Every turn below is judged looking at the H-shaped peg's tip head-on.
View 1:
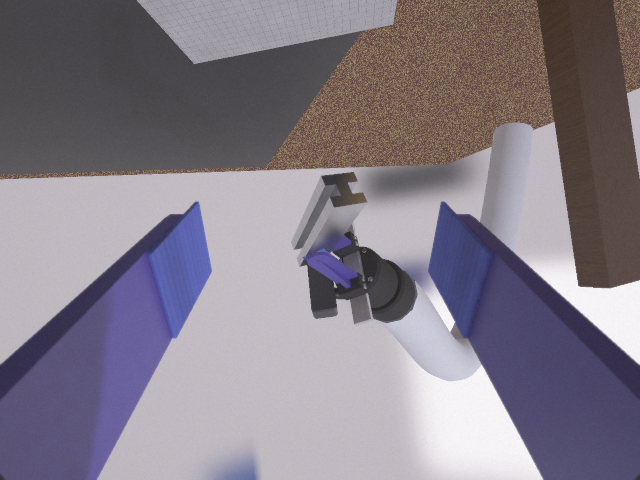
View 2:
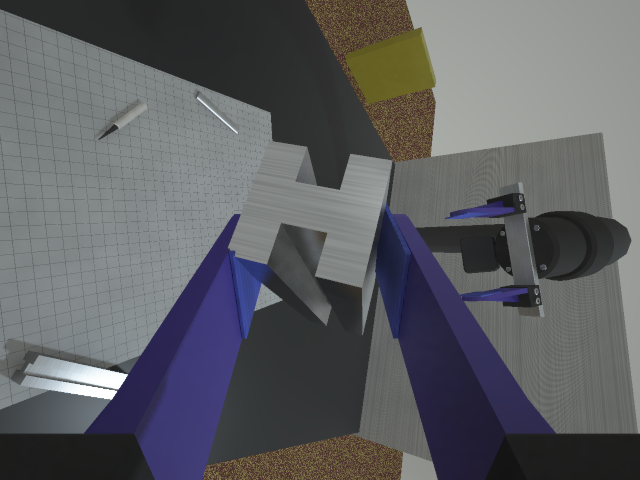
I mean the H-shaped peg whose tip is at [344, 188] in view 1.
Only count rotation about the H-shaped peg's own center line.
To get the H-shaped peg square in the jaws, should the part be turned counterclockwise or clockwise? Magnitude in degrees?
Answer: clockwise, 16°

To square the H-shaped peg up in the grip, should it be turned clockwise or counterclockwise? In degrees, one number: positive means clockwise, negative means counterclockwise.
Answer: 16

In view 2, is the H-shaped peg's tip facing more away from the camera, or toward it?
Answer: away
